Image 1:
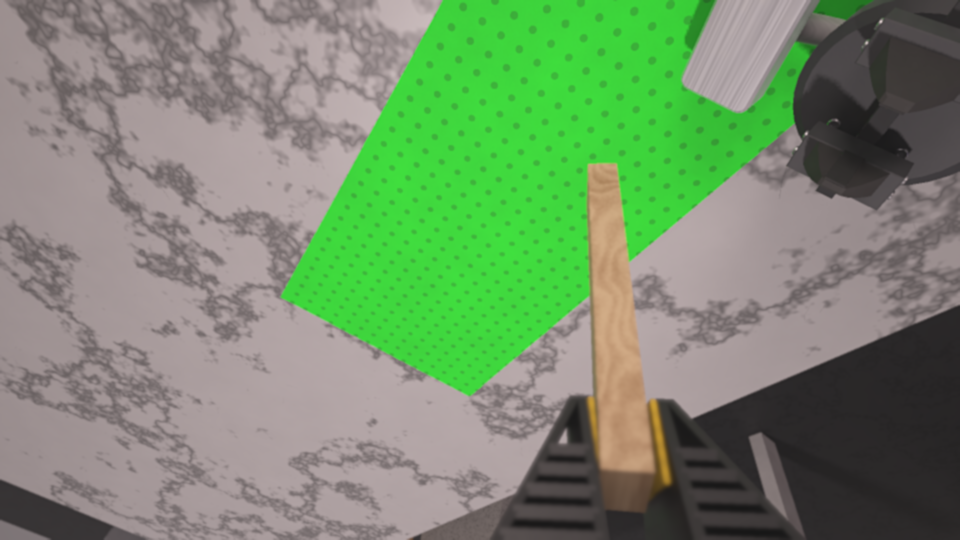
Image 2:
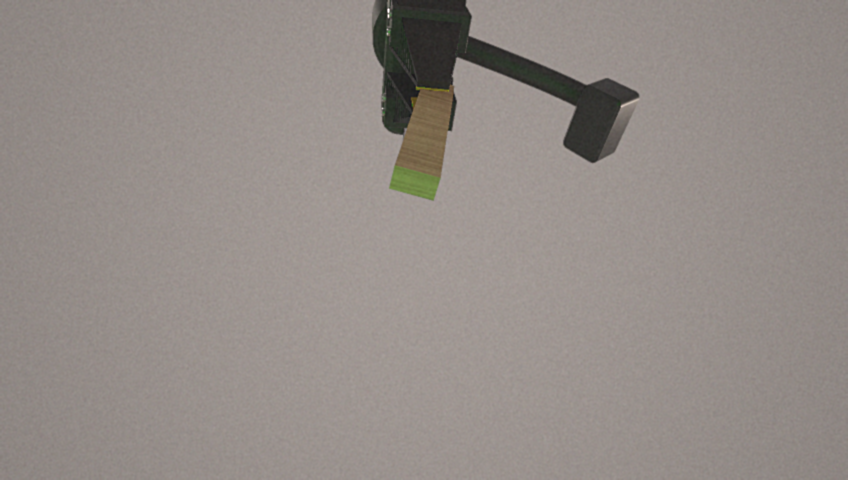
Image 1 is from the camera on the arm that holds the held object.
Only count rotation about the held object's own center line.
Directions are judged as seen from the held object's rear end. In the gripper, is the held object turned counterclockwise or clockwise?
Counterclockwise
